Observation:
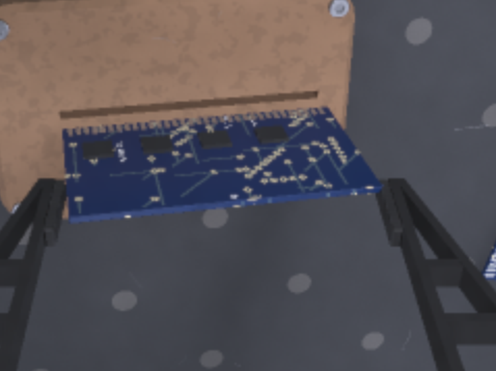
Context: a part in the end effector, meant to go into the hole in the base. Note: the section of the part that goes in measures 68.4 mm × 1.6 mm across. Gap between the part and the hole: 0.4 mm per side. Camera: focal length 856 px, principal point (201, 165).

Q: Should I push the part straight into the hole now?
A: Yes. It's lined up and straight, so push it straight in.
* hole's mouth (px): (191, 104)
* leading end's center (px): (197, 120)
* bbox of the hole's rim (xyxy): [61, 90, 315, 119]
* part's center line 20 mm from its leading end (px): (212, 158)
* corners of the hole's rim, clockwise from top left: (61, 111), (315, 90), (315, 98), (62, 119)
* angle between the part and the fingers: 11°
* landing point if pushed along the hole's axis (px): (191, 103)
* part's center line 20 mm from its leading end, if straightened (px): (212, 158)
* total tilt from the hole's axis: 0°
